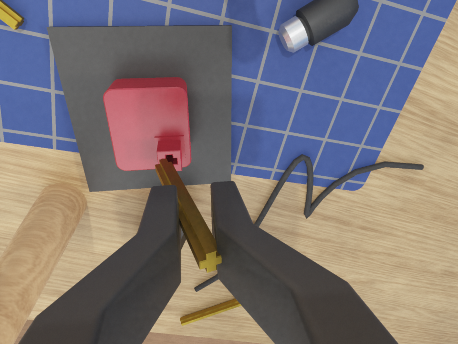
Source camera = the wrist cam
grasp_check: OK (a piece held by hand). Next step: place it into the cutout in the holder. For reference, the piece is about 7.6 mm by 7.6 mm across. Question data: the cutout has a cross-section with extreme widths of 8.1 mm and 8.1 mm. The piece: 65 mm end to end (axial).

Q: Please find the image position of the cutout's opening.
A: (169, 161)

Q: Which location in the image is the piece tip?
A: (163, 165)

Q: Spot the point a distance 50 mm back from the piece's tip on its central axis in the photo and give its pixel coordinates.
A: (196, 231)

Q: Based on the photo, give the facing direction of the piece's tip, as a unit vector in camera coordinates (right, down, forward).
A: [-0.39, -0.45, 0.80]

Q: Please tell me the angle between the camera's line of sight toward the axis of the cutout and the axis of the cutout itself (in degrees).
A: 27 degrees

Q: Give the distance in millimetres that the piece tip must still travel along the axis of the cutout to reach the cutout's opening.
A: 24.4 mm

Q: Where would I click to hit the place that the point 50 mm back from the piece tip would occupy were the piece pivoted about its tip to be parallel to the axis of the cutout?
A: (155, 238)

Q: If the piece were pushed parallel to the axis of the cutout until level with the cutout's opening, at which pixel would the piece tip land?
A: (165, 144)

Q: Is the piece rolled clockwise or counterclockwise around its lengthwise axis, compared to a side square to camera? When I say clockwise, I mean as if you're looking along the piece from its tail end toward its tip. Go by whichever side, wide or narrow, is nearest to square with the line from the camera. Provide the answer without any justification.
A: Clockwise

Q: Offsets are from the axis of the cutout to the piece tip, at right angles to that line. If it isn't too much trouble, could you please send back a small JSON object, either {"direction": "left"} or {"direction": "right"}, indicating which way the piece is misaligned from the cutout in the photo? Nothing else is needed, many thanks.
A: {"direction": "left"}

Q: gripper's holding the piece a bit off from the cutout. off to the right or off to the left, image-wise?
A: to the left

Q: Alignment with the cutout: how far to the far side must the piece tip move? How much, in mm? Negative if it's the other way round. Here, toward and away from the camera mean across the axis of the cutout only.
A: 10.2

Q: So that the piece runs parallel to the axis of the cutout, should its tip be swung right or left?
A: Right
